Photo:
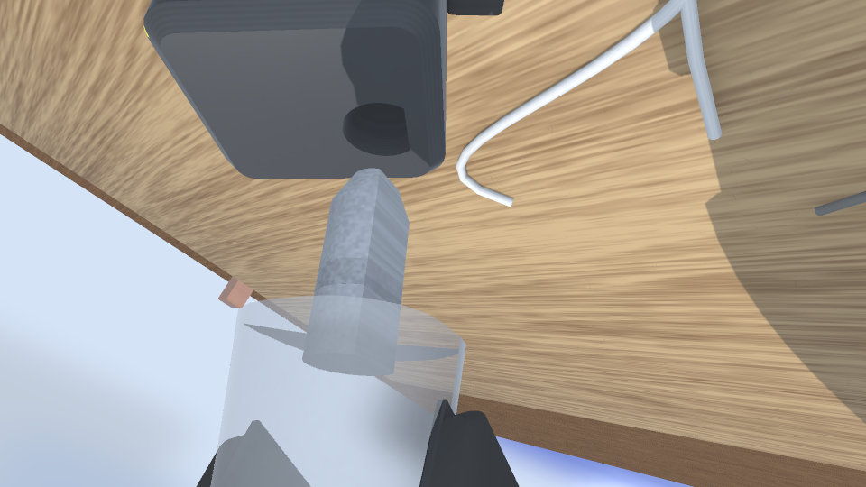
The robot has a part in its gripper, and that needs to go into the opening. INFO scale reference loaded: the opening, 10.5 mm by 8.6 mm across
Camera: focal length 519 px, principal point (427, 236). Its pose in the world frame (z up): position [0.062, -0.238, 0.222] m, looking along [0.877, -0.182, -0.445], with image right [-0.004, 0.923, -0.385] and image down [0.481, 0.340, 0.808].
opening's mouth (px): (382, 131)
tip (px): (377, 182)
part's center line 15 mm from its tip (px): (359, 308)
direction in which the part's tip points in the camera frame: [0.08, -0.89, 0.44]
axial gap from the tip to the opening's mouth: 11 mm
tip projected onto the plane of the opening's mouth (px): (383, 106)
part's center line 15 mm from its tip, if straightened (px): (366, 306)
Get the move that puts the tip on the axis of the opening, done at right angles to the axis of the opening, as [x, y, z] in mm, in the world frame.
[4.6, -0.5, 0.2]
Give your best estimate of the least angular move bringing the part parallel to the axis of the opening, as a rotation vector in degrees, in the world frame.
[-3, -2, 1]
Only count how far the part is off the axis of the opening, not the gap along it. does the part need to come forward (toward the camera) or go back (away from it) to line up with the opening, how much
back, 5 mm
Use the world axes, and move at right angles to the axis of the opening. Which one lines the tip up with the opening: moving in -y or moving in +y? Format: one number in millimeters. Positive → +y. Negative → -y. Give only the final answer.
0
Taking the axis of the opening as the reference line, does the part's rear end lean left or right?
left
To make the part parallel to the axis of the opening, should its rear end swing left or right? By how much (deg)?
right, 3°
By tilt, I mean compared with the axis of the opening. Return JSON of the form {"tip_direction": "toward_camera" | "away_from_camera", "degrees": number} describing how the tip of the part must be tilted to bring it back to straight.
{"tip_direction": "away_from_camera", "degrees": 3}
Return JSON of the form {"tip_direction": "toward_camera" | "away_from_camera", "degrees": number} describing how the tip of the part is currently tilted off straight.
{"tip_direction": "toward_camera", "degrees": 3}
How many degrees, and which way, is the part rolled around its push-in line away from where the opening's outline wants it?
21° counterclockwise.
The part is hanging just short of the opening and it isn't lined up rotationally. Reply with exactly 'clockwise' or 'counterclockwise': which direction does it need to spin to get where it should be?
clockwise
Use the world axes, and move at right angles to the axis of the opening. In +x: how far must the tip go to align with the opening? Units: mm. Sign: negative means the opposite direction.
5
